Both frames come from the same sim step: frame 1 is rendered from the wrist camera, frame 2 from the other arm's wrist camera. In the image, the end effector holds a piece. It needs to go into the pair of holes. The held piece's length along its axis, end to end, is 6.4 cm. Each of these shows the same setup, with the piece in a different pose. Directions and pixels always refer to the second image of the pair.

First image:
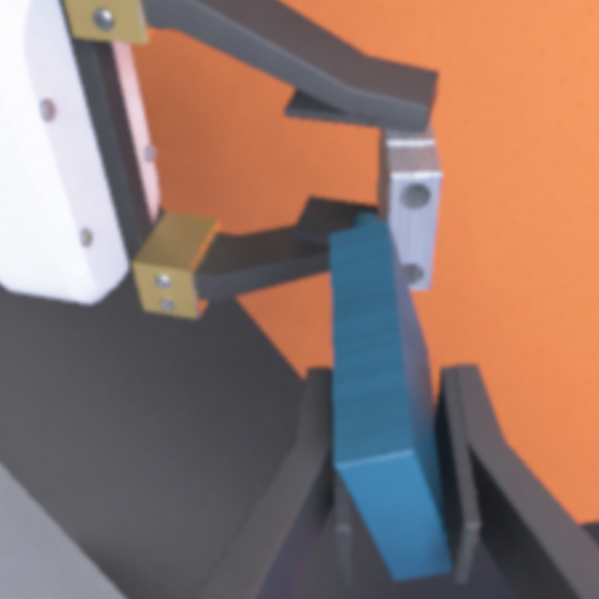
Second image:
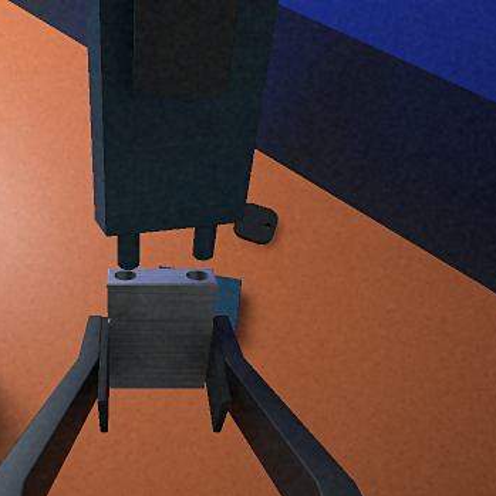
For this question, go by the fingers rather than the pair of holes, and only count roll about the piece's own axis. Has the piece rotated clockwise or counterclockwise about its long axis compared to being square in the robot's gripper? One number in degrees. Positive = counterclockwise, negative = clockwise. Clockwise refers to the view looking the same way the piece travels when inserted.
16
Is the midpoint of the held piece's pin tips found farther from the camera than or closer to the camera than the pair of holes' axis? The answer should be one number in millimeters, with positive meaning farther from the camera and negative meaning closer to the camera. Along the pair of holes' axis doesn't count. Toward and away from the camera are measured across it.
-7.4
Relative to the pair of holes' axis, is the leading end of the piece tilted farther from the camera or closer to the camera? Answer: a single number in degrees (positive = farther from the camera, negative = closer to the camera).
0
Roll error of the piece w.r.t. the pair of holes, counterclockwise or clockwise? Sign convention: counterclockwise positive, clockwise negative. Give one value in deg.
16
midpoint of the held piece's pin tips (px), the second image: (166, 261)

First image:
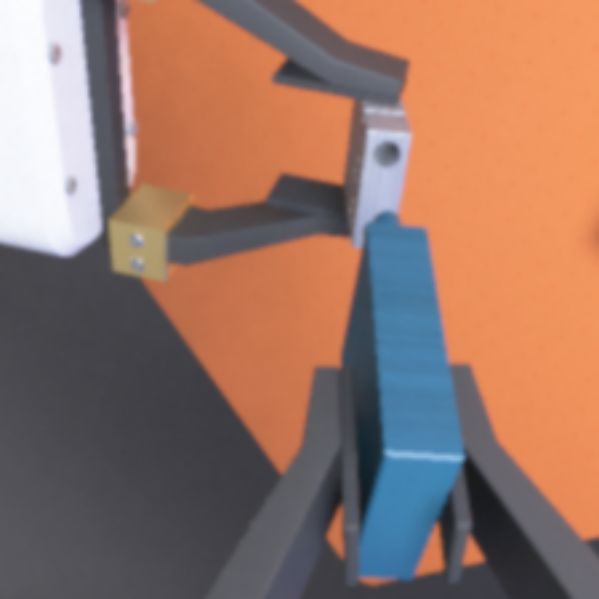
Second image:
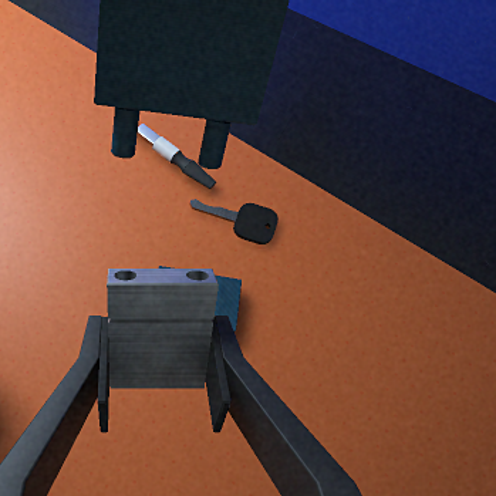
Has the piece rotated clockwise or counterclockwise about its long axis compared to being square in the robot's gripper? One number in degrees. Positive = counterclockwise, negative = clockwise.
-8
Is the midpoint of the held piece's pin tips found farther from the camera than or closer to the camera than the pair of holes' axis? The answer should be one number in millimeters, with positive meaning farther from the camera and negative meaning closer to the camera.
-3.7
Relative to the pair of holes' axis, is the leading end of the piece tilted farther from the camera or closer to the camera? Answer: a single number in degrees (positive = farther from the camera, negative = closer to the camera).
0
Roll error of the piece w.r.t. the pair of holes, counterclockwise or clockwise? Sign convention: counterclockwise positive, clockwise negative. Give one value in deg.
-1
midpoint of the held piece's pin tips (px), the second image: (165, 161)

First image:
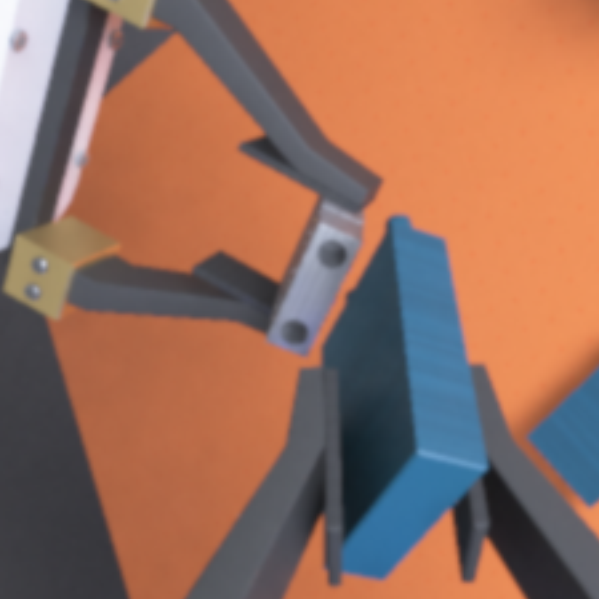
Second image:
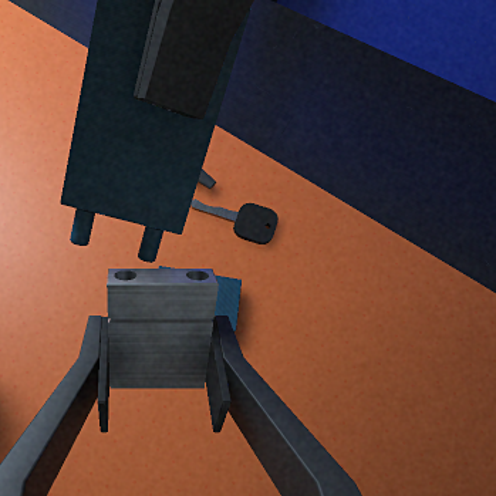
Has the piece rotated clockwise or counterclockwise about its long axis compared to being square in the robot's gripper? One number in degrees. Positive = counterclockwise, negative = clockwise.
-23
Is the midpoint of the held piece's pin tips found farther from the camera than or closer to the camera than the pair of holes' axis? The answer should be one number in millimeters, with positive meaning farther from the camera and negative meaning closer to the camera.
8.3
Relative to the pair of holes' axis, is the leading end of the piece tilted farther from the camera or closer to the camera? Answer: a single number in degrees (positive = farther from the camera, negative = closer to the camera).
-11
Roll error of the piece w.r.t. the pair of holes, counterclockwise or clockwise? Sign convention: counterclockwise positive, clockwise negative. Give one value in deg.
1
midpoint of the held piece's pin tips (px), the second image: (112, 252)
